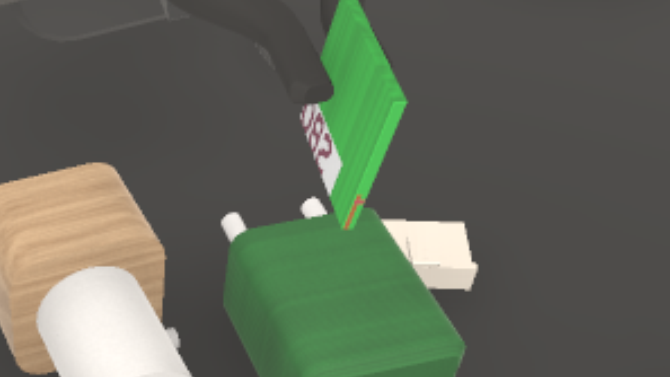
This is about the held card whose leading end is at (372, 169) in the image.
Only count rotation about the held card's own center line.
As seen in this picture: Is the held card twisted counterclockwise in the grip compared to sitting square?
no
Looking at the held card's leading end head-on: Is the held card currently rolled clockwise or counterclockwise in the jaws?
clockwise
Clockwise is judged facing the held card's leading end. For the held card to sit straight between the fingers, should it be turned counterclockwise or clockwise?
counterclockwise
